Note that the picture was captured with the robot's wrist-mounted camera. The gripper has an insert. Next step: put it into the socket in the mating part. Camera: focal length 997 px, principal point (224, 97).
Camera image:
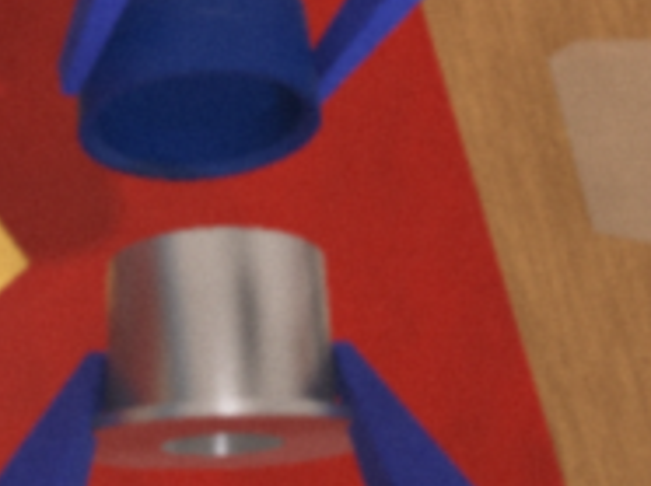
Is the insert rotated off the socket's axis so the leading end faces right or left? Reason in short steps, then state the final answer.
Leading end at (215, 266)
30 mm back along its center line: (222, 443)
If it were straight, that would be at (232, 442)
The difference has a component of 9.9 px left
At about 6.15 px/mm, that's 9.9 / 6.15 = 1.6 mm
Its back end leans asin(1.6 / 30) = 3° that way, so its leading end points right
=> Right

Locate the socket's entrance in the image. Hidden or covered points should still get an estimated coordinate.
(201, 131)

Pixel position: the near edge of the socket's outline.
(196, 80)

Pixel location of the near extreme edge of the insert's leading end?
(212, 228)

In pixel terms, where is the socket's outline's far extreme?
(205, 173)

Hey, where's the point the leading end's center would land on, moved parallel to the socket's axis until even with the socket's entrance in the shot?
(202, 122)
